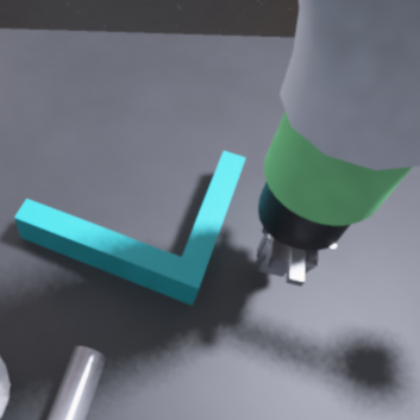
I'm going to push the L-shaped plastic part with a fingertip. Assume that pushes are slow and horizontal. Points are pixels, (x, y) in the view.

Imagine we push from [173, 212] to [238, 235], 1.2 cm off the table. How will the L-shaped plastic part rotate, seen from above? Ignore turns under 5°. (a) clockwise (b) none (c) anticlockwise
a

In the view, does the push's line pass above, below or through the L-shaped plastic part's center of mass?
Above it

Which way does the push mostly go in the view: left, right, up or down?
right
